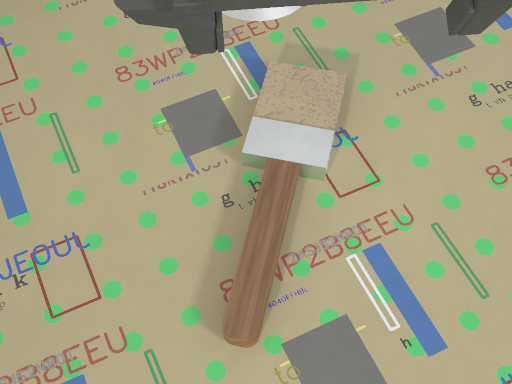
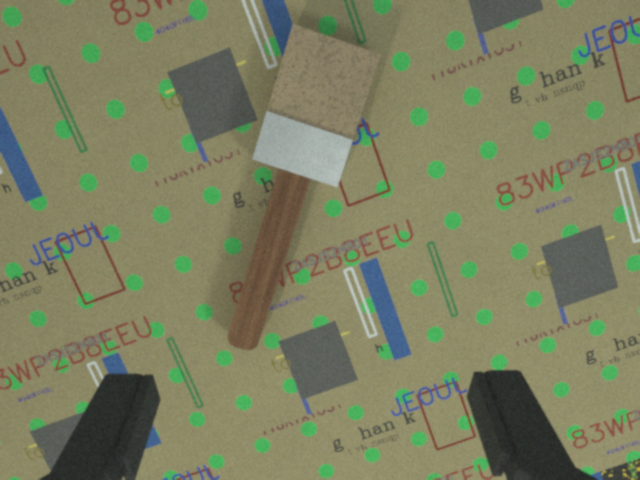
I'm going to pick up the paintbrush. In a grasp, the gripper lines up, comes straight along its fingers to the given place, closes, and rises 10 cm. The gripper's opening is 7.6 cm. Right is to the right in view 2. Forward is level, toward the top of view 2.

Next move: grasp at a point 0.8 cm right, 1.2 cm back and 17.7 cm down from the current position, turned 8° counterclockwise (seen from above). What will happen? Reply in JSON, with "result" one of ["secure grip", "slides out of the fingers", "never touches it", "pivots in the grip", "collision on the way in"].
{"result": "collision on the way in"}
